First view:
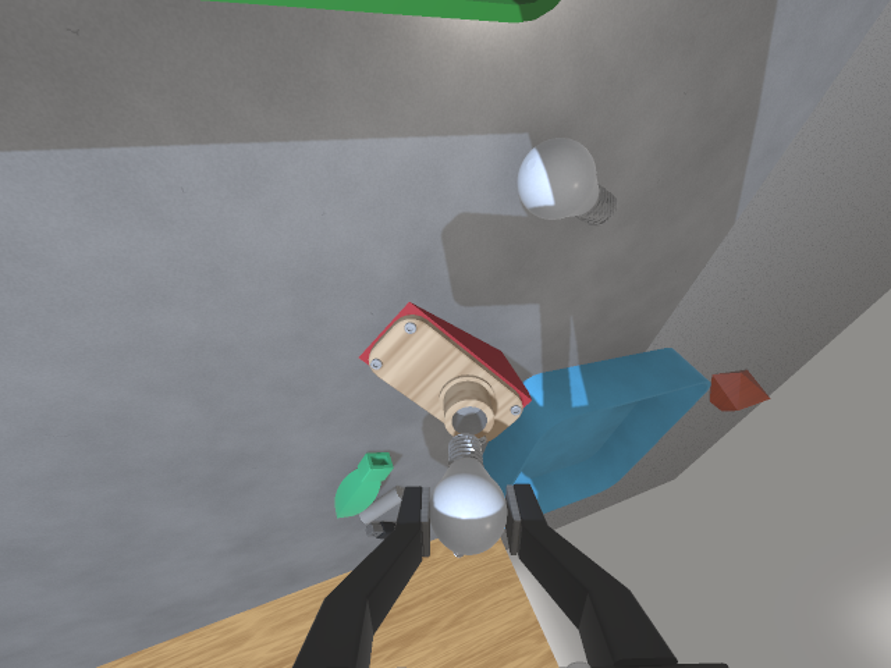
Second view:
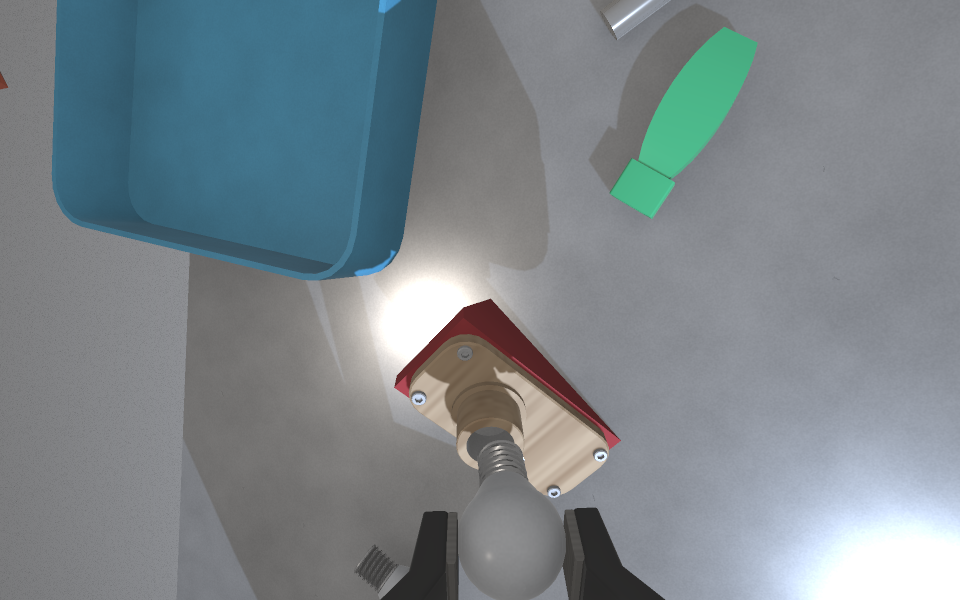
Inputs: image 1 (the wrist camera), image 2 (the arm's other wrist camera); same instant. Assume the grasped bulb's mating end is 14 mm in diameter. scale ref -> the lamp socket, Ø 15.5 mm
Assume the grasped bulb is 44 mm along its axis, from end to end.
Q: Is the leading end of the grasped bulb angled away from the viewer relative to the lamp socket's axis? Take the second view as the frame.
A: yes
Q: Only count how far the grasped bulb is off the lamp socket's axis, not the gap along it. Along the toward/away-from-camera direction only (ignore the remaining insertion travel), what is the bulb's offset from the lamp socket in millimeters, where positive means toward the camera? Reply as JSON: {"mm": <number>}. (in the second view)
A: {"mm": 4.1}
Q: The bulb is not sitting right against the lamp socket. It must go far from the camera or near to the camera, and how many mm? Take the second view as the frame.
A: Far from the camera, by 4.1 mm.
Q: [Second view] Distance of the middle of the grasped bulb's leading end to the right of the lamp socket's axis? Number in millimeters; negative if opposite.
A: 2.8
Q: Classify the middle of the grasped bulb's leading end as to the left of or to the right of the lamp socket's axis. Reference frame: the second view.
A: right
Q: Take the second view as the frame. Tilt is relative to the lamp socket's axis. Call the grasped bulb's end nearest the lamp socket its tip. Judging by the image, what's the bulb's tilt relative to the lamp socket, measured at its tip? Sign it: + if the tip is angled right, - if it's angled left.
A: -2°
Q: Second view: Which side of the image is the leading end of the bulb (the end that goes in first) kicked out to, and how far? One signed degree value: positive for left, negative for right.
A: 2°
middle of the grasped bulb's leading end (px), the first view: [464, 445]
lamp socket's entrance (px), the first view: [469, 421]
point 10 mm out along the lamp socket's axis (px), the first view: [471, 437]
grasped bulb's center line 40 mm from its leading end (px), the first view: [469, 536]
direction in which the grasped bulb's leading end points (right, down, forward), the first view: [0.01, -0.47, 0.88]
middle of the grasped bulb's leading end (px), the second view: [500, 457]
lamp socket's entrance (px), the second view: [490, 446]
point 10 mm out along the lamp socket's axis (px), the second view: [491, 468]
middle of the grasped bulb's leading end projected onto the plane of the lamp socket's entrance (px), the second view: [498, 435]
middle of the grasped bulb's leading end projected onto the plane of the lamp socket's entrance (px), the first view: [463, 429]
